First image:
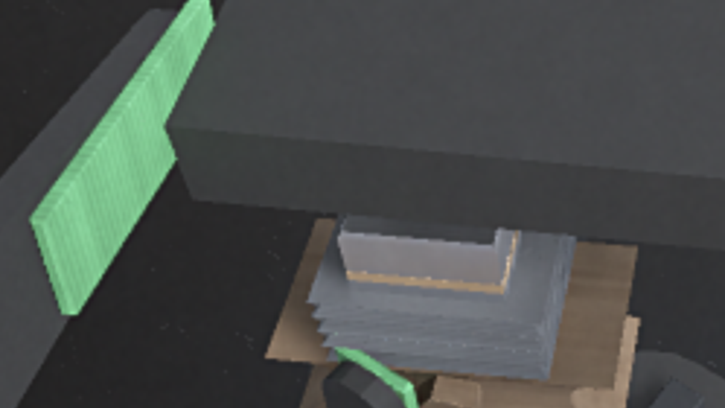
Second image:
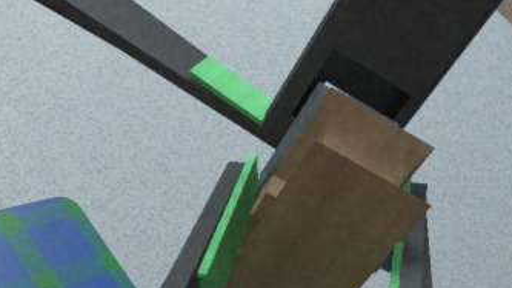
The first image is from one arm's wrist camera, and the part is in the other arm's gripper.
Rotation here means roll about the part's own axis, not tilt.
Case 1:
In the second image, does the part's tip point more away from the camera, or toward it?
away
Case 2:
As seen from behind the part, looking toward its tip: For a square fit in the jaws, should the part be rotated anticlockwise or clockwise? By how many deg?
28 deg anticlockwise
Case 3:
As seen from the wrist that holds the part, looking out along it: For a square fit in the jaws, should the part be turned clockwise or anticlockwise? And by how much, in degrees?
28 deg anticlockwise
